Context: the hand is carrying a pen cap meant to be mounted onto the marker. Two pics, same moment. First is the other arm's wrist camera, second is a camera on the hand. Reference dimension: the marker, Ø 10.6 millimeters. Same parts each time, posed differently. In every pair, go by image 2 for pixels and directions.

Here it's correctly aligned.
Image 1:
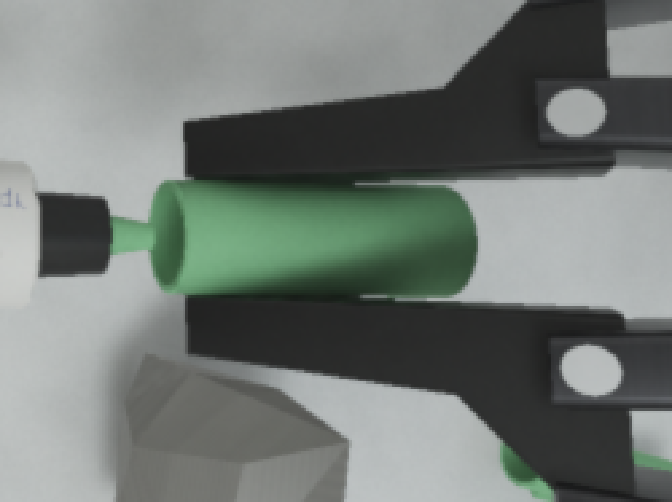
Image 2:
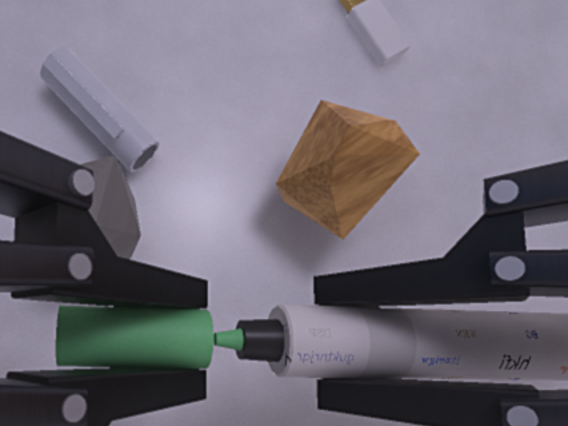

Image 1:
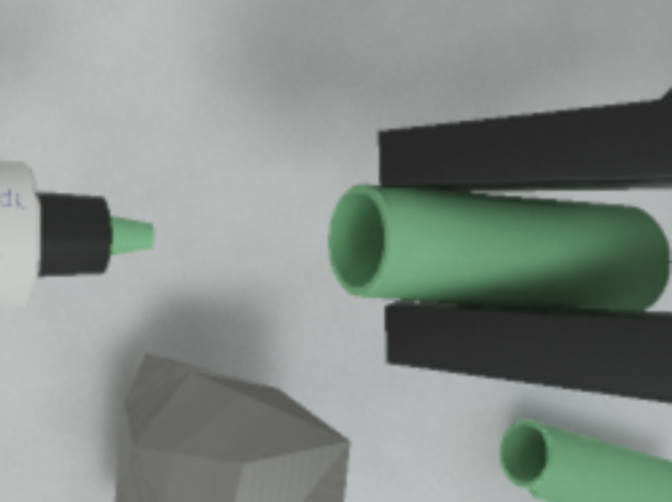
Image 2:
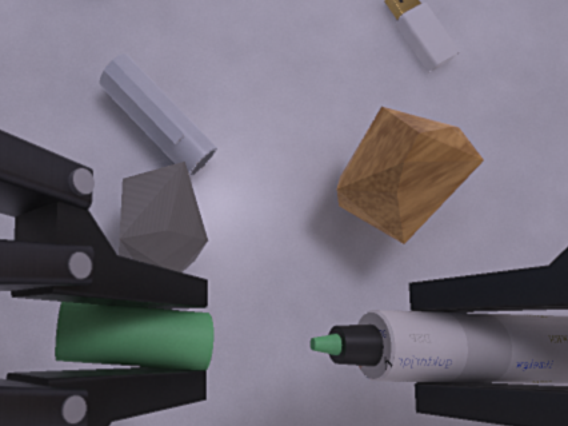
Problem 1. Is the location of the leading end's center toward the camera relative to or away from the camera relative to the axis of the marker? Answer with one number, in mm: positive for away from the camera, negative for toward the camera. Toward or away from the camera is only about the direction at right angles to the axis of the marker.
+0.5
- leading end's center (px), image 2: (207, 341)
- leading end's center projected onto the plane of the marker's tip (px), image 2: (311, 344)

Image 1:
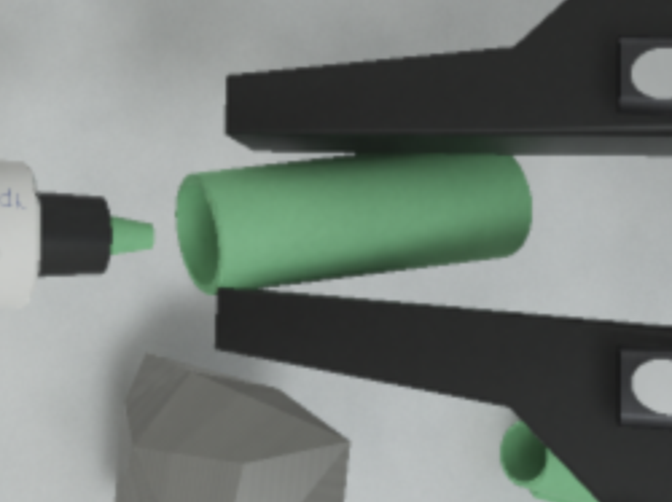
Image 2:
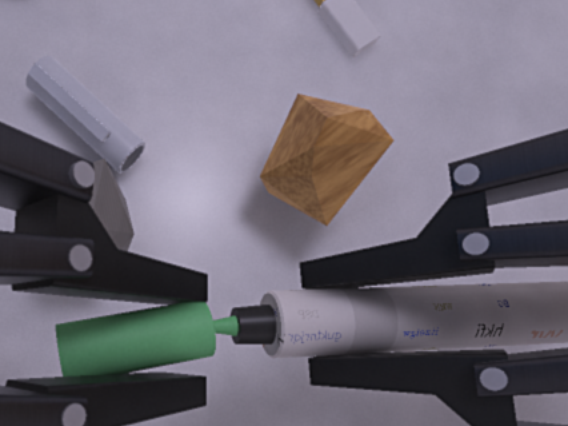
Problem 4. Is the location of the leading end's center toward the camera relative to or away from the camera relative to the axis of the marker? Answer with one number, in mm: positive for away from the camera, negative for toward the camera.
-7.3
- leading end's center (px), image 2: (207, 327)
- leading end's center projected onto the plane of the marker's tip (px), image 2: (218, 327)

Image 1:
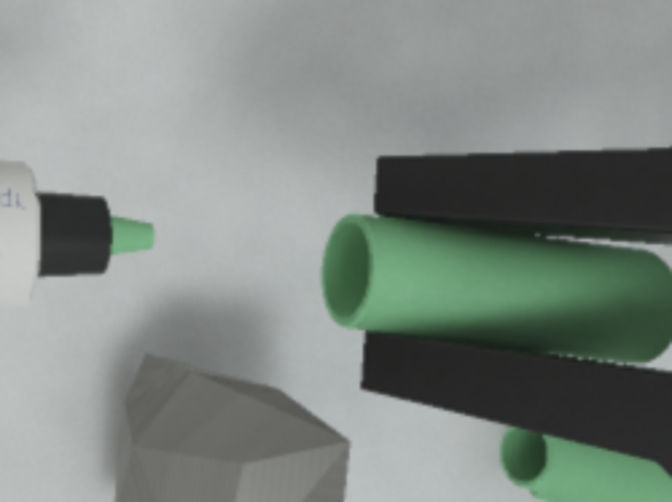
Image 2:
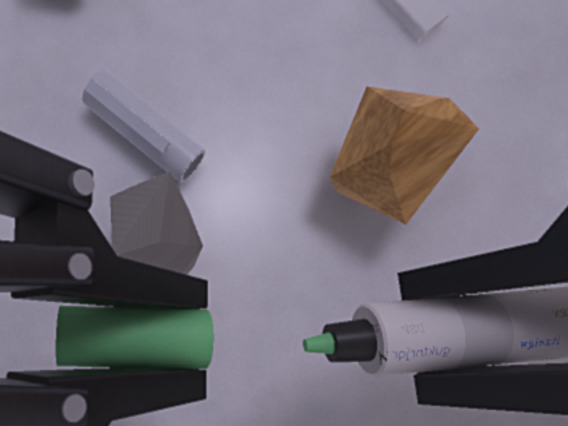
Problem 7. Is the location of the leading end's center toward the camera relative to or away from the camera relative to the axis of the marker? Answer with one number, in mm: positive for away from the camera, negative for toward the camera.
-1.2
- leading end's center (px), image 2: (207, 338)
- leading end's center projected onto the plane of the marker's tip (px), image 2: (304, 330)

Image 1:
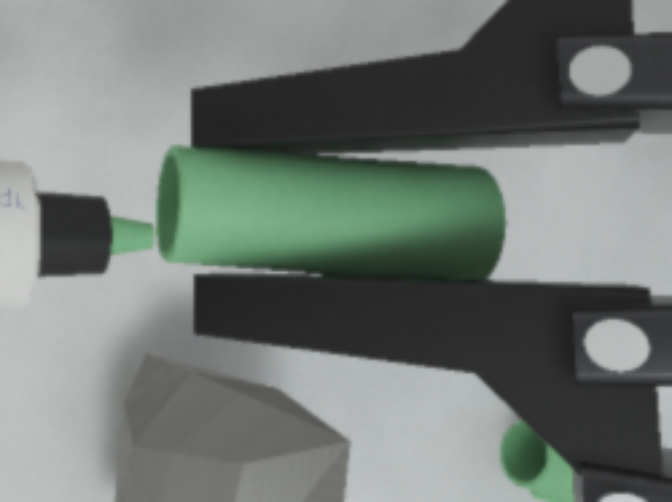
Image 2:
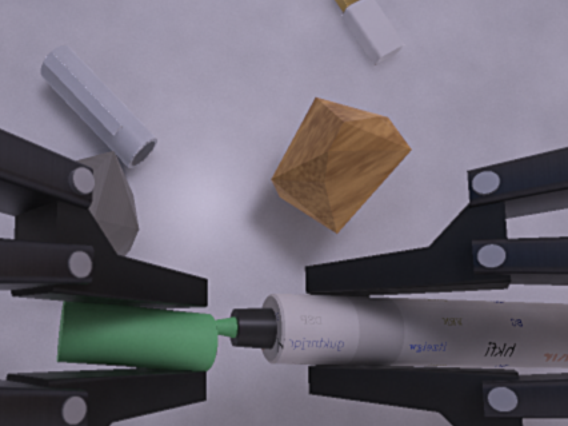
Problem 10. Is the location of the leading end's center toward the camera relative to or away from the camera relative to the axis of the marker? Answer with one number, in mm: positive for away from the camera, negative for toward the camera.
-2.8
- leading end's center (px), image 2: (207, 342)
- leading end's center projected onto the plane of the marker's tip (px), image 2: (212, 342)

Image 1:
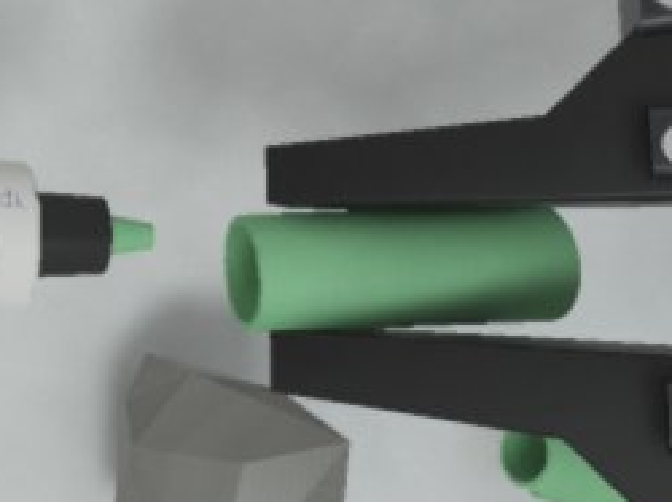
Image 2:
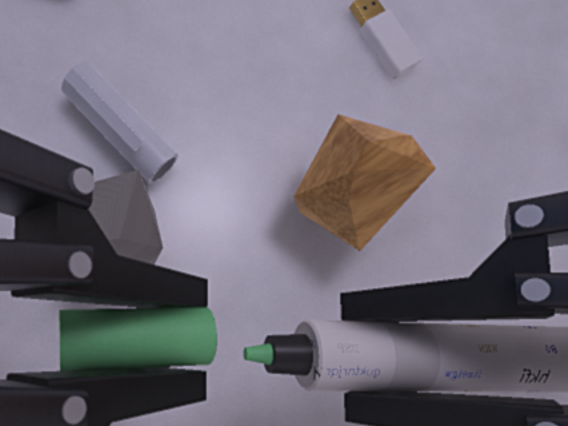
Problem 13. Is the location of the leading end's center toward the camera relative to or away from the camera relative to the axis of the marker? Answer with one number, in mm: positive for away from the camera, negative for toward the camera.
-2.7
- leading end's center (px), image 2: (207, 335)
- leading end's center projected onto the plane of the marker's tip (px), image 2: (248, 336)
